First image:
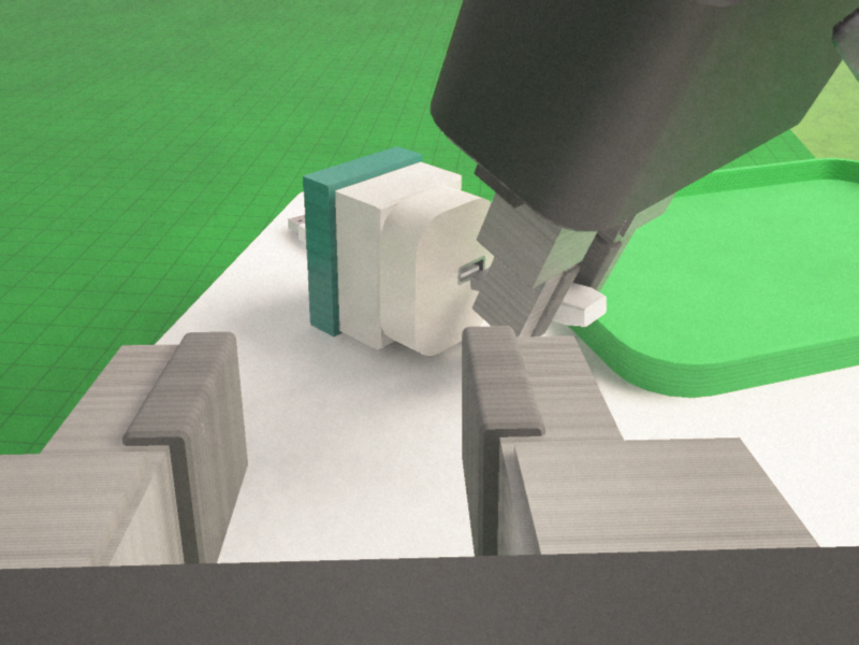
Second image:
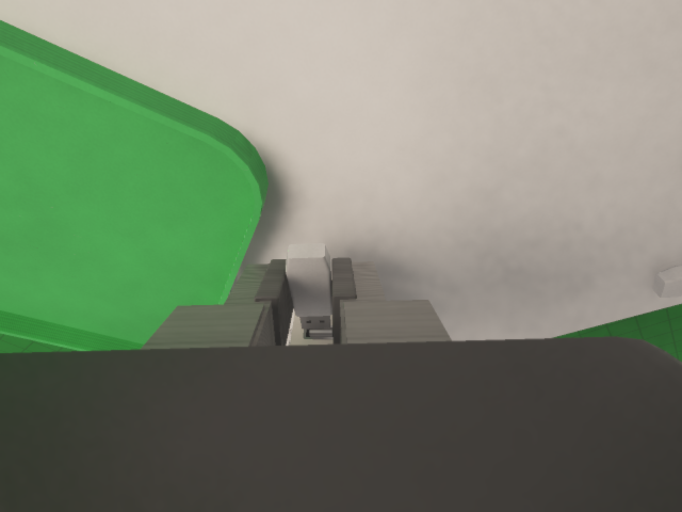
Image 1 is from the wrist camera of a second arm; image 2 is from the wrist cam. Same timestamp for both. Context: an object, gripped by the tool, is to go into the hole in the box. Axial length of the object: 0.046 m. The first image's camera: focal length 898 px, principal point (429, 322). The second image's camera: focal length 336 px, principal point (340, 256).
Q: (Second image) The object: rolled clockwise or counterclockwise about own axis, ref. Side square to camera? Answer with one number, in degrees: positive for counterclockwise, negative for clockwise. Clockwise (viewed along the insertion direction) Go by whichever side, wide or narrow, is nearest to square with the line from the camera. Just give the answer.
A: -8
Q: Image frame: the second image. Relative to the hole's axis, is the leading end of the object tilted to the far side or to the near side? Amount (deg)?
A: 5 degrees to the far side
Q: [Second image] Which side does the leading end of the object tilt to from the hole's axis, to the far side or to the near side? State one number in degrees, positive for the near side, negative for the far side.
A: -5
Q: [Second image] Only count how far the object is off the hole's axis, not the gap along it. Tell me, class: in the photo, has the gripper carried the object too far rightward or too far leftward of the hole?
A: It has carried it too far leftward.
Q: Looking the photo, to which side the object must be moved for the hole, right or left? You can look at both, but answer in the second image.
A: Right
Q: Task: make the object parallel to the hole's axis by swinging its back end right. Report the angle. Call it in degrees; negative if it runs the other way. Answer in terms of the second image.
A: 1
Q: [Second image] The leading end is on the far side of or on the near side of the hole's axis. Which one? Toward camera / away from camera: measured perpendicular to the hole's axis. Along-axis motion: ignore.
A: Far side
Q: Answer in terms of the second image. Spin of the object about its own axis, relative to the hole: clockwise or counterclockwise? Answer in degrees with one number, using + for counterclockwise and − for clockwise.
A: 2
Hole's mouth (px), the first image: (471, 270)
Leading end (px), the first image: (481, 277)
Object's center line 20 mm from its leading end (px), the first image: (528, 291)
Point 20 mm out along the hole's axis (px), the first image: (518, 289)
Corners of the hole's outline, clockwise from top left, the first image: (460, 269), (483, 258), (482, 271), (459, 282)
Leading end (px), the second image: (316, 324)
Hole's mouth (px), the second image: (320, 332)
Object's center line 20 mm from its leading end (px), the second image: (312, 296)
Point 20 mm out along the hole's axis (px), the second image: (317, 302)
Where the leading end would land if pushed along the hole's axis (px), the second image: (316, 328)
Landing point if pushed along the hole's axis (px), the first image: (474, 274)
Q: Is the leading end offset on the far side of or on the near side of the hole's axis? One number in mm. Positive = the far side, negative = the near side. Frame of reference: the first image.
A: 2.6
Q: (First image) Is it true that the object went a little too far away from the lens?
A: Yes
